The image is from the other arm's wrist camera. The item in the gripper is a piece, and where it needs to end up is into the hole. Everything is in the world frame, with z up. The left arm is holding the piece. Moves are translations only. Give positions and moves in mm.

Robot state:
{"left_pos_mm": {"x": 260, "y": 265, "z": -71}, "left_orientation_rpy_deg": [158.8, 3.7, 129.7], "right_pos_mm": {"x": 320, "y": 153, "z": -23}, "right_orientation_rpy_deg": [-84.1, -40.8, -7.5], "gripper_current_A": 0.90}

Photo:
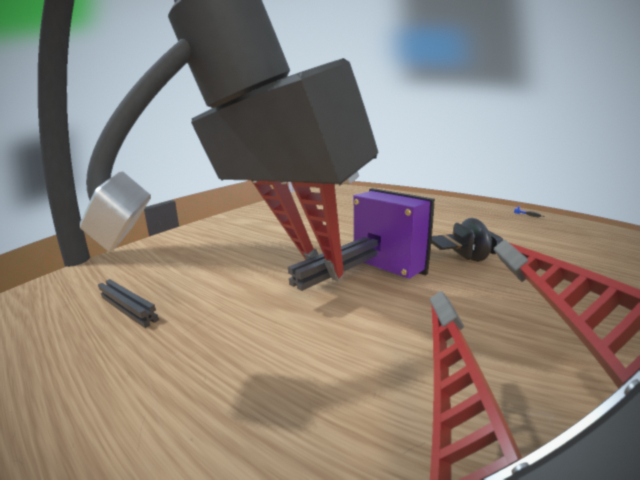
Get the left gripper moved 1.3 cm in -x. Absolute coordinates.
{"x": 247, "y": 265, "z": -71}

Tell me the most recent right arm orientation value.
[-84.1, -40.8, -7.5]
